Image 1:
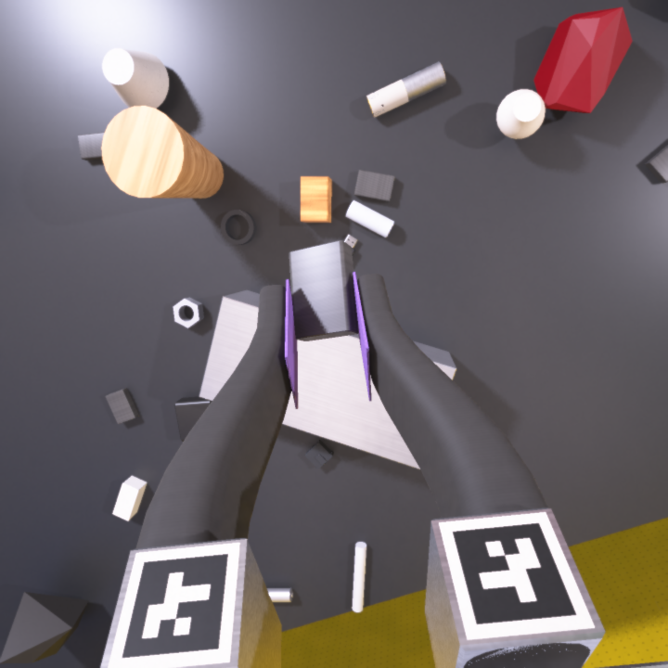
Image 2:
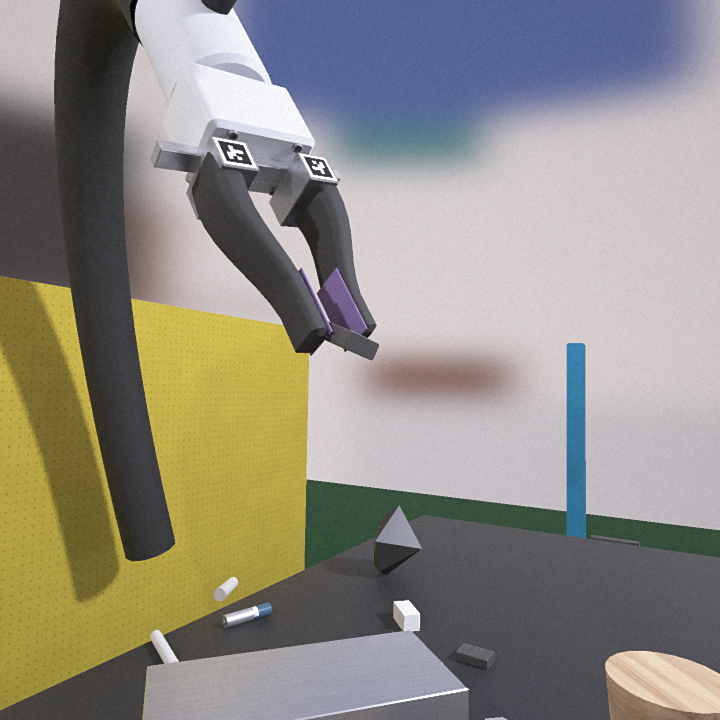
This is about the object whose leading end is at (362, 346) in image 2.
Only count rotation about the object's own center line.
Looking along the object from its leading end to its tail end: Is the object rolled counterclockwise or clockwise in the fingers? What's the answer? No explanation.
clockwise
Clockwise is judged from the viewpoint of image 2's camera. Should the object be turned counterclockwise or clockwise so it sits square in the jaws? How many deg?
counterclockwise, 23 deg
